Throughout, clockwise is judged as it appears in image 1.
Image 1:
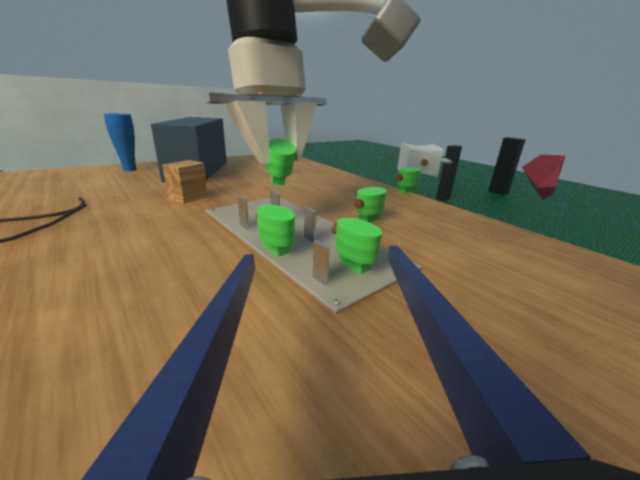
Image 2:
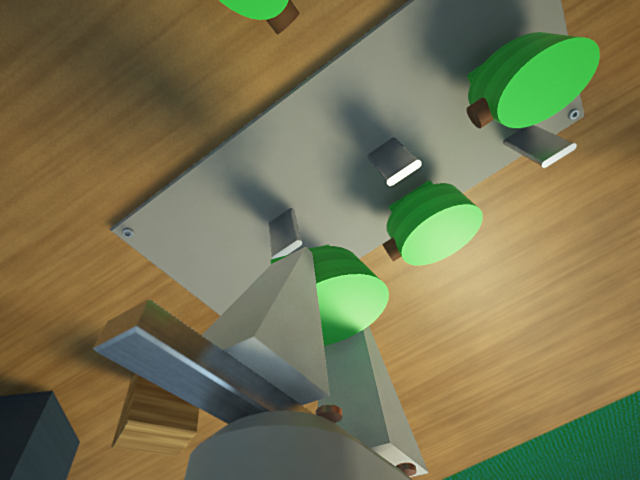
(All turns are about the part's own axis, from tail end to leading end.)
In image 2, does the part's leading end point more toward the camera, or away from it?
away

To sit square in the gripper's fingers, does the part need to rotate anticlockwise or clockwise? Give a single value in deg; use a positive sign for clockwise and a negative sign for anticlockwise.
-30

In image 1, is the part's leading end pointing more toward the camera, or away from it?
away

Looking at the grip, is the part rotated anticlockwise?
no
